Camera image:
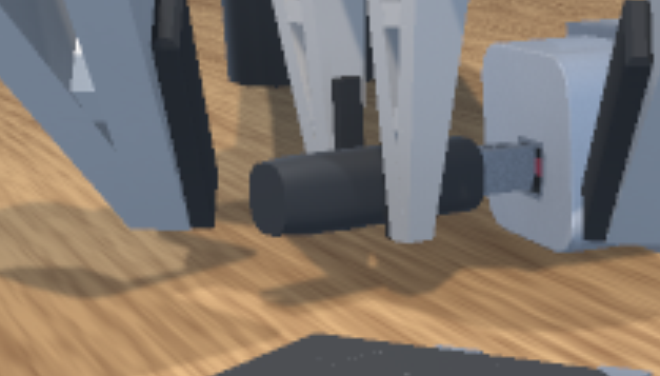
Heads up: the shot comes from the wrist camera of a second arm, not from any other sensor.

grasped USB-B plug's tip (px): (520, 165)
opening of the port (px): (531, 168)
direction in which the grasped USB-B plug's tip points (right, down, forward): [0.76, -0.18, 0.62]
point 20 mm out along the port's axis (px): (421, 181)
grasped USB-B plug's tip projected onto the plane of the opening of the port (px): (535, 163)
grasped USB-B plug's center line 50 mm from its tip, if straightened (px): (229, 199)
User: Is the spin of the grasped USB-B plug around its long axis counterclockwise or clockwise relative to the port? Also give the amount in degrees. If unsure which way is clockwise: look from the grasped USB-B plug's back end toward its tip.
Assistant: Can't tell exactly from this view: somewhere between 22.0° clockwise and 9.0° counterclockwise. A closer look or another angle would help.
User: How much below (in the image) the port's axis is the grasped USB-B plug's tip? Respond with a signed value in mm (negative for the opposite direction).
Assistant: -1
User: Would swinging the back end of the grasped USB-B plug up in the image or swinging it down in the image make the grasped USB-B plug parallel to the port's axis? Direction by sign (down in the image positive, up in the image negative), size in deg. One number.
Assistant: -0.8
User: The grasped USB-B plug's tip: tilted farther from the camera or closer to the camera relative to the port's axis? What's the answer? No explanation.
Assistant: farther
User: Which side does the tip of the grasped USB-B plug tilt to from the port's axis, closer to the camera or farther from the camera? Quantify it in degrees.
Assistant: farther, 17.2°
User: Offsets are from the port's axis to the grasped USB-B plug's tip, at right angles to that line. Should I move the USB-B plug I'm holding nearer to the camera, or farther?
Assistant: I should move it farther.
